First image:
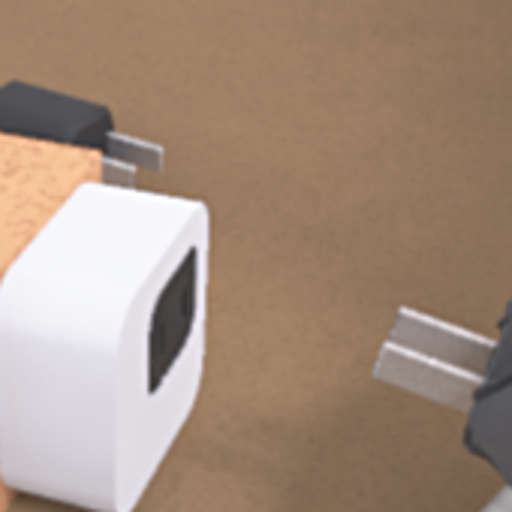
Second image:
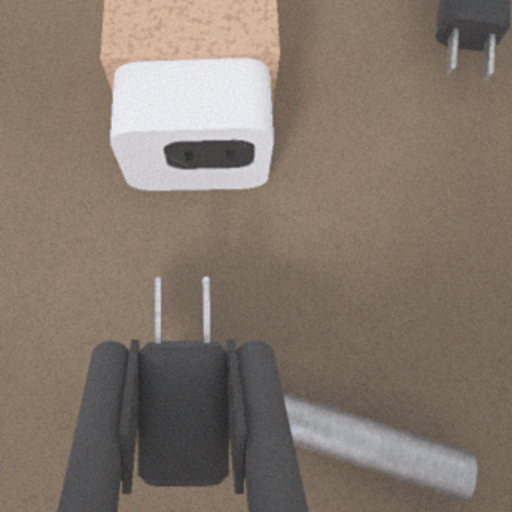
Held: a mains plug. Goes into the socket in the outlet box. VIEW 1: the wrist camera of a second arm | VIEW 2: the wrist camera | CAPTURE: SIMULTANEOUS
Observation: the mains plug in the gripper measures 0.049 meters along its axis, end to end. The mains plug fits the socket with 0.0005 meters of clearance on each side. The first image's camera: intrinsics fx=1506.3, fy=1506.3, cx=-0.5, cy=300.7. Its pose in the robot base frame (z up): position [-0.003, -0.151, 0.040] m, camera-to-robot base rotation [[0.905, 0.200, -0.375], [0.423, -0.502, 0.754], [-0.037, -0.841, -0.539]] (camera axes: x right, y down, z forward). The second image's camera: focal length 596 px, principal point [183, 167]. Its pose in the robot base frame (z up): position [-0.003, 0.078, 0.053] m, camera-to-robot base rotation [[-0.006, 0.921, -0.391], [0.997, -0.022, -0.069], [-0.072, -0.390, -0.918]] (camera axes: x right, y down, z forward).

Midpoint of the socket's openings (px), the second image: [209, 155]
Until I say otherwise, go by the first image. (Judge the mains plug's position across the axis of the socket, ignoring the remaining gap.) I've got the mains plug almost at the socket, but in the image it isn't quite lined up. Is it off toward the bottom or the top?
top
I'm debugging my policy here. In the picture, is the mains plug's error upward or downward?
Upward
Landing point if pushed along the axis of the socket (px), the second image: [183, 141]
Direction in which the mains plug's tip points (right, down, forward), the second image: [-0.01, -0.98, 0.20]
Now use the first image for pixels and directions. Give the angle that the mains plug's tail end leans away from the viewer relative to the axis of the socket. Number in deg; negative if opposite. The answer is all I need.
6
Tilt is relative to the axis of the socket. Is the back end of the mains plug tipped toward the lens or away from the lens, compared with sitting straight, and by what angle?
Away from the lens, 6°
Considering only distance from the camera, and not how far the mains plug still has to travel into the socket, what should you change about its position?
Move it farther from the camera
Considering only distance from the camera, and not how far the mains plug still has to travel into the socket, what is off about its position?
It is too close to the camera
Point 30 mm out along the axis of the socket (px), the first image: [331, 354]
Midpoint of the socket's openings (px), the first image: [173, 320]
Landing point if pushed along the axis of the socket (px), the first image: [160, 293]
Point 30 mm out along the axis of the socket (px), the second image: [210, 249]
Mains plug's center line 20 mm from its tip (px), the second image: [182, 354]
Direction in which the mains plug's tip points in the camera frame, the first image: [-0.89, -0.36, 0.26]
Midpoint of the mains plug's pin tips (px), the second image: [182, 277]
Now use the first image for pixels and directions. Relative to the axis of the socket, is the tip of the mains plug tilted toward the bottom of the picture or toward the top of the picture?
Up
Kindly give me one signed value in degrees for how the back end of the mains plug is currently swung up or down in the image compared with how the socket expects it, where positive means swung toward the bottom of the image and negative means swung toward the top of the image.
+9°
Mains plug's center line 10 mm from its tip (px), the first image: [443, 362]
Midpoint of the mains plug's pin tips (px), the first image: [386, 340]
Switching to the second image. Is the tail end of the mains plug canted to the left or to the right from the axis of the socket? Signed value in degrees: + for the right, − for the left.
0
